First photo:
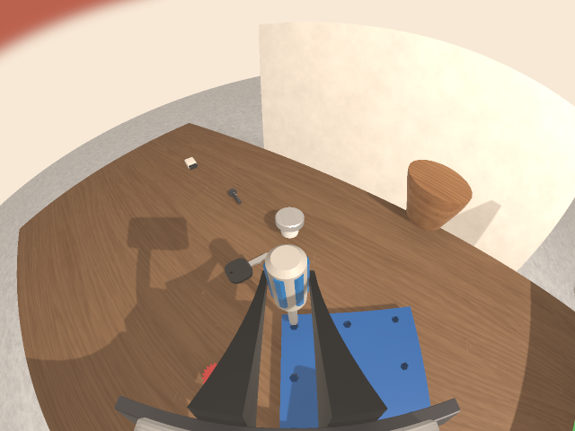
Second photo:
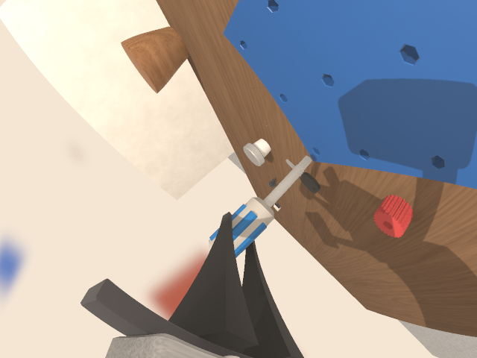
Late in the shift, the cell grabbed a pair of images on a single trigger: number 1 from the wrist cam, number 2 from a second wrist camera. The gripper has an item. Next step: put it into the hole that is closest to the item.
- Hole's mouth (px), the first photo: (293, 325)
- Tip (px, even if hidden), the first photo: (293, 321)
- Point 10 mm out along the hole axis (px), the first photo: (294, 321)
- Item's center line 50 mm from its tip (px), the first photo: (290, 295)
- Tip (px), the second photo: (308, 158)
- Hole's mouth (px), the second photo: (316, 151)
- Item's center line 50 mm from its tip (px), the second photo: (261, 209)
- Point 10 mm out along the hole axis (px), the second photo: (307, 160)
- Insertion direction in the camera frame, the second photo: [0.75, -0.65, 0.13]
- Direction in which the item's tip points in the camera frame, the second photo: [0.71, -0.70, 0.12]
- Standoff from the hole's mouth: 8.0 mm
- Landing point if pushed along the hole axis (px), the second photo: (315, 151)
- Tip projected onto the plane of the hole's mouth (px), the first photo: (293, 325)
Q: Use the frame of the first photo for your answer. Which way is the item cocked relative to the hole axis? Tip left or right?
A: Right
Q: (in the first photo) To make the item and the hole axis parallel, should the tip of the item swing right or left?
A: Left
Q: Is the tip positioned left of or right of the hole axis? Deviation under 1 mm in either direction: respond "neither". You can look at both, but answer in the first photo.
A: neither
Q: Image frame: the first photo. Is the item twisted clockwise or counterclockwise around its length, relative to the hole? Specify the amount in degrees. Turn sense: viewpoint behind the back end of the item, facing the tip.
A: Can't tell exactly from this view: probably between 25° clockwise and 6° counterclockwise. A closer look or another angle would help.
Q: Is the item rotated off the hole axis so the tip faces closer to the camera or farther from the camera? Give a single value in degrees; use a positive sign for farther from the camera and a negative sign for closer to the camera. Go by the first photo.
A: 1
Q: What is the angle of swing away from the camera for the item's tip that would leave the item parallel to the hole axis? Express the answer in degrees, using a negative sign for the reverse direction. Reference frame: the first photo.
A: -1
